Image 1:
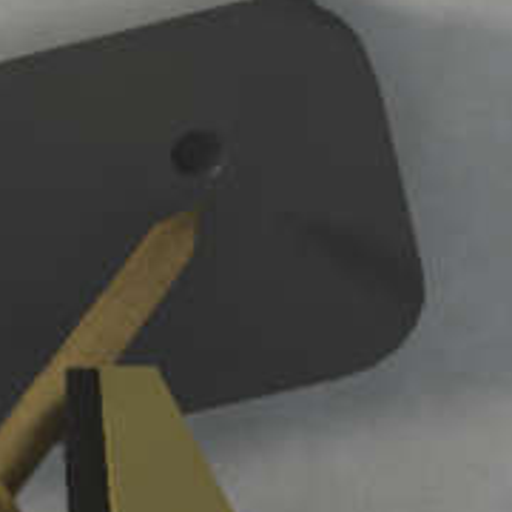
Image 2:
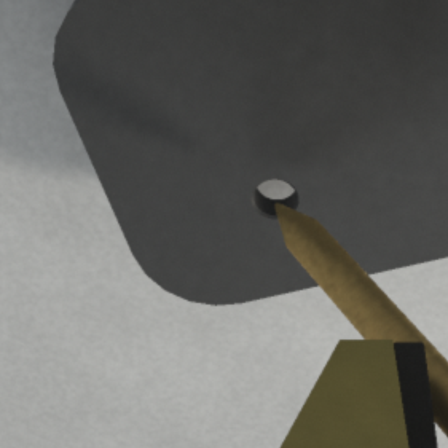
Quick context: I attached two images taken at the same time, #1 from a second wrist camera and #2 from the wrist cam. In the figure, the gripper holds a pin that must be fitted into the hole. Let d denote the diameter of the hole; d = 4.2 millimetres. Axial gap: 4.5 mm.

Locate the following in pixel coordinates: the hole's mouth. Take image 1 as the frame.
(198, 155)
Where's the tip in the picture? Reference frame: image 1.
(197, 209)
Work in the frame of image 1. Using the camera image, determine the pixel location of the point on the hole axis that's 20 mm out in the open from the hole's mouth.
(228, 303)
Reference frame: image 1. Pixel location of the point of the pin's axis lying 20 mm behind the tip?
(93, 347)
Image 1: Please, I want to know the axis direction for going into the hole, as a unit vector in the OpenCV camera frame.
[-0.01, -0.38, 0.93]
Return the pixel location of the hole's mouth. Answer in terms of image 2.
(275, 199)
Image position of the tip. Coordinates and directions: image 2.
(277, 205)
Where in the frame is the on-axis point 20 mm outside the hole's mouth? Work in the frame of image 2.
(262, 332)
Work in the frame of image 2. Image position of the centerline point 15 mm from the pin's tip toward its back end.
(355, 294)
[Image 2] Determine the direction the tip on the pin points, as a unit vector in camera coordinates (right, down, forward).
[-0.47, -0.42, 0.78]
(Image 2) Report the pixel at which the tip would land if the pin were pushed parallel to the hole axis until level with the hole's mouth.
(279, 180)
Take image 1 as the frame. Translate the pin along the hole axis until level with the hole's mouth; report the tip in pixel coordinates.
(191, 178)
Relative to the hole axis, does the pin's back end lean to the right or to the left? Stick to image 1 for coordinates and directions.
left
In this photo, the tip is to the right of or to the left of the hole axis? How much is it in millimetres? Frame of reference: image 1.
1 mm left
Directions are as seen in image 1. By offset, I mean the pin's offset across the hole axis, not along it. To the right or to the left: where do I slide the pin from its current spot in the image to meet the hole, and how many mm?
To the right, 1 mm
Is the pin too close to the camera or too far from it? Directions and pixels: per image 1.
Too far
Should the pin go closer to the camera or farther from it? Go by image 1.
Closer
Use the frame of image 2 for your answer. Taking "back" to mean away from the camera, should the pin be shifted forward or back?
back
